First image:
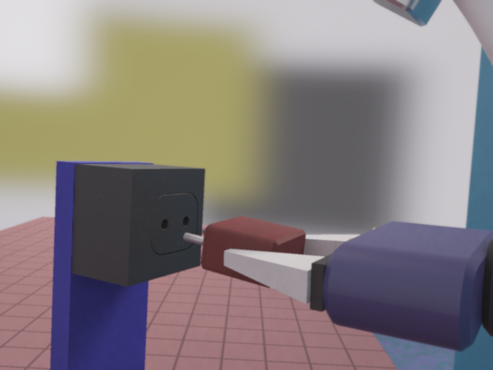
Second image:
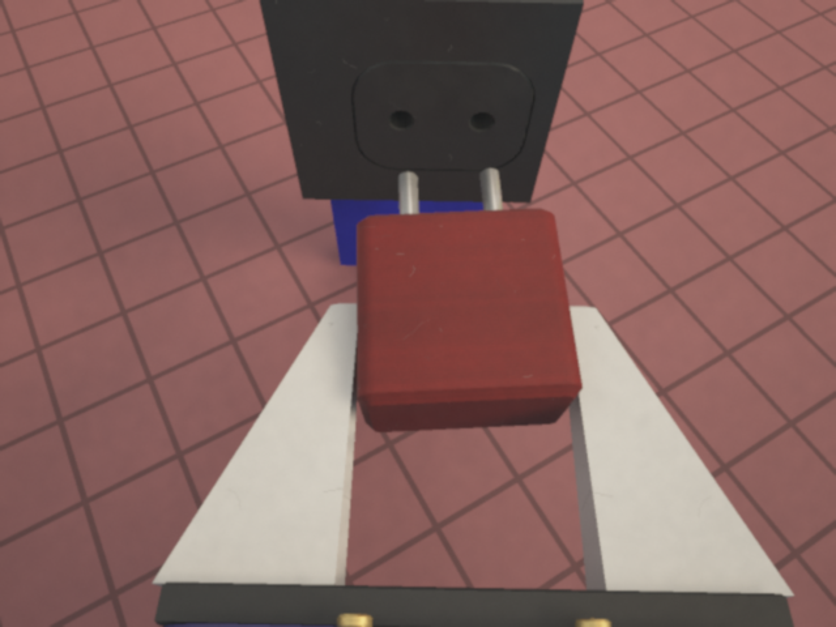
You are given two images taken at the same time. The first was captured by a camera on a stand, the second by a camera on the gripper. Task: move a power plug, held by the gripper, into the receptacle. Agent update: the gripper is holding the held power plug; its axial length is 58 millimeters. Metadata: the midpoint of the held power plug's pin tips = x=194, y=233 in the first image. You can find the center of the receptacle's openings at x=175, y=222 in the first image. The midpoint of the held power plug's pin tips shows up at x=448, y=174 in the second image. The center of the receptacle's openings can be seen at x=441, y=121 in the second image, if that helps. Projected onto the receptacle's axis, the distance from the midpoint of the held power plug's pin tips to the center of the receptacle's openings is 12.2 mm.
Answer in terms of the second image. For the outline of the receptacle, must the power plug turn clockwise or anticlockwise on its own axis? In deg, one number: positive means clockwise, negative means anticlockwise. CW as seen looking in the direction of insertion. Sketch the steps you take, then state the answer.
Across its leading end, its midline runs from x=398, y=176 to x=497, y=172
Matched to the receptacle, that would run from x=398, y=175 to x=497, y=173
So it's rolled about 2° anticlockwise
=> 2
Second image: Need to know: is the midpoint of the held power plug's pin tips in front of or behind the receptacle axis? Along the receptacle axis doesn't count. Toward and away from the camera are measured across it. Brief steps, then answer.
The second image: leading end at x=448, y=174, receptacle at x=441, y=121
The first image: leading end at x=194, y=233, receptacle at x=175, y=222
Let g be the gap along the axis, d the offset away from the second image's camera, and s the offset to the right in the second image
s ≈ 1.3 mm
In the second image it looks 11.8 mm out along the axis: 0.68 g + 0.73 d = 11.8
In the first image it looks 4.3 mm across the axis (down is positive): 0.97 d - 0.25 s = 4.3
Solving: g = 12.2 mm, d = 4.8 mm
=> Behind
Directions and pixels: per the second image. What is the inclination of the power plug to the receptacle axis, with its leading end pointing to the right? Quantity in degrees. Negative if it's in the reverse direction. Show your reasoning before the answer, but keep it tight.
Leading end at x=448, y=174
50 mm back along its center line: x=464, y=378
If it were straight, that would be at x=452, y=370
The difference has a component of 12.3 px to the right
At about 5.11 px/mm, that's 12.3 / 5.11 = 2.4 mm
Its rear end leans asin(2.4 / 50) = 3° that way, so its leading end points to the left
=> -3
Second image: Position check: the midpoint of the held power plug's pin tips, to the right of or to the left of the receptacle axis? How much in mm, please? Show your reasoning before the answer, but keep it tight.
Leading end at x=448, y=174, receptacle at x=441, y=121
Gap along the axis ≈ 12.2 mm
Pushed straight in, it lands at x=447, y=136
Its miss has a component of 5.5 px to the right
Scale that way ≈ 4.18 px/mm
Offset = 5.5 / 4.18 = 1.3 mm
=> Right, 1.3 mm
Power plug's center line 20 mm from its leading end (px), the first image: x=225, y=241
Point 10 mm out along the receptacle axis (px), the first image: x=190, y=225
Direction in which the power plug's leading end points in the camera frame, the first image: [-0.88, -0.17, 0.44]
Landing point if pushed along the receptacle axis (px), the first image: x=177, y=230
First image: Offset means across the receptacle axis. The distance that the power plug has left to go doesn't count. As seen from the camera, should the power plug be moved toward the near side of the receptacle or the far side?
near
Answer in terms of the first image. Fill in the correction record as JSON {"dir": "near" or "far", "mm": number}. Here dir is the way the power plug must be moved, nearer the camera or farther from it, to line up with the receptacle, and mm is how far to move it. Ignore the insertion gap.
{"dir": "near", "mm": 2.5}
